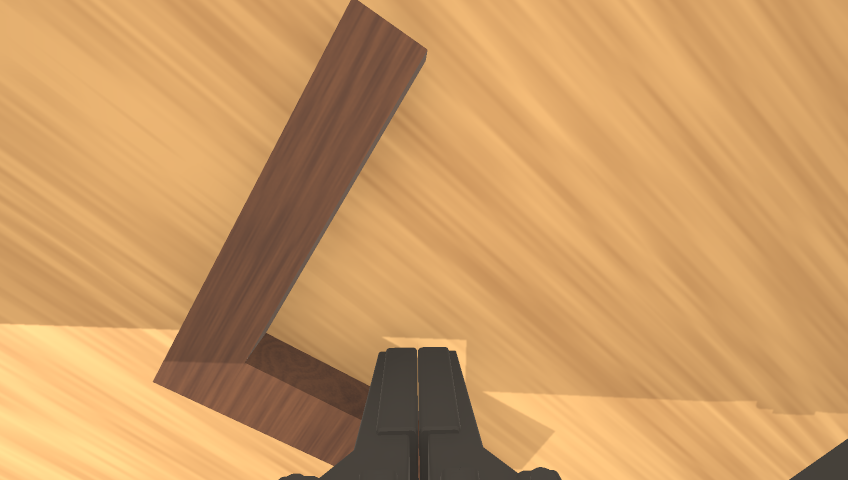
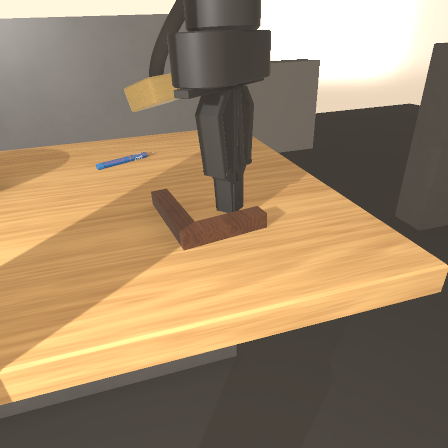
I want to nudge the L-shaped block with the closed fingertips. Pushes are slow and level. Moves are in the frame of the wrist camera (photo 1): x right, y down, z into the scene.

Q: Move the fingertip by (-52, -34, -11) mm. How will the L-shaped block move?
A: It slides along with almost no turn.
